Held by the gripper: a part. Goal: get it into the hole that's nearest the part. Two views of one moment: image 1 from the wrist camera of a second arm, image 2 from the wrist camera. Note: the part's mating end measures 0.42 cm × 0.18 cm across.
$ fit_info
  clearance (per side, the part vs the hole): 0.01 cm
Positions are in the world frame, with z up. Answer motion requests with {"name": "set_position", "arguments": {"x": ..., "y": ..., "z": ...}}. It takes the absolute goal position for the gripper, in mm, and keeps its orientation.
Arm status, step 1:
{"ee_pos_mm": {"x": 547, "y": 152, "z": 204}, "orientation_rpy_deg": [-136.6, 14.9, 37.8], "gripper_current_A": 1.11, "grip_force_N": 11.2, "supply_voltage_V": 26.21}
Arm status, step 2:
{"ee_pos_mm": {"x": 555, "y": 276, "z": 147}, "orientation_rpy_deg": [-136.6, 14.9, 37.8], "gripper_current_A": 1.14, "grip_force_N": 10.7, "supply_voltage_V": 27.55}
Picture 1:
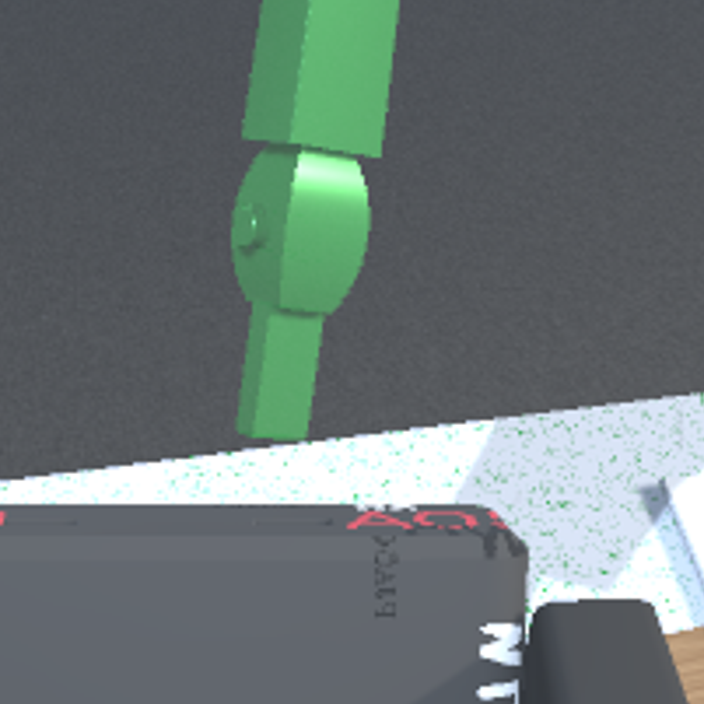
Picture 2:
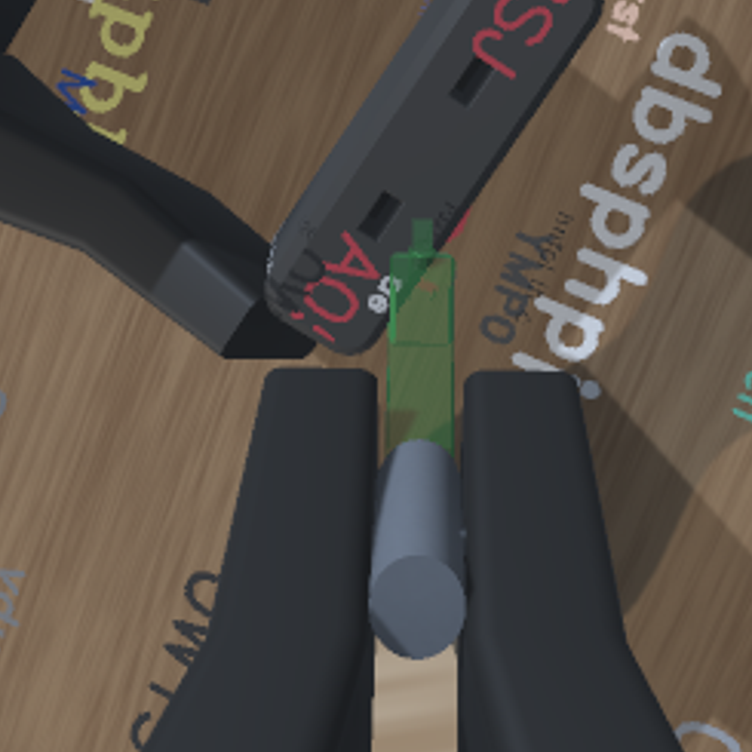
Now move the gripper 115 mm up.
{"name": "set_position", "arguments": {"x": 555, "y": 276, "z": 262}}
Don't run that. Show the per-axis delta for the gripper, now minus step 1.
{"x": 8, "y": 124, "z": -57}
